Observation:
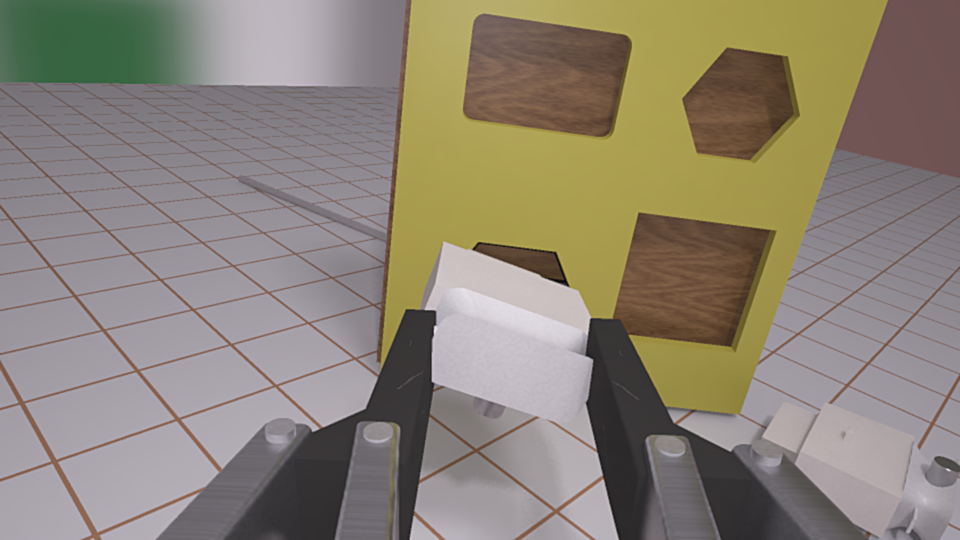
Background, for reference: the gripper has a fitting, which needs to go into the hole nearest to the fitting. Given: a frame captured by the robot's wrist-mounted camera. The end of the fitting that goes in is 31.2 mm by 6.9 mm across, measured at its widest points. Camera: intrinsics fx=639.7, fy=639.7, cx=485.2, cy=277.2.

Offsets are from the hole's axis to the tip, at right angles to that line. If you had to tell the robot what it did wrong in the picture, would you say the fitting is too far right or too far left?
I'd say it's too far left.
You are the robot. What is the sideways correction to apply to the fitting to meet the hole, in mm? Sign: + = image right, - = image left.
+4.9 mm
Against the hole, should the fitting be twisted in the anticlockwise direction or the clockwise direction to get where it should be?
anticlockwise
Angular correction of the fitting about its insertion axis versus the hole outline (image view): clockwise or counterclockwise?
counterclockwise
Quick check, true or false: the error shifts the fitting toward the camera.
True
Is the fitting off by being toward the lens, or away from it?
Toward the lens, 9.8 mm.
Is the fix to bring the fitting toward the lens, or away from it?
Away from the lens, 9.8 mm.
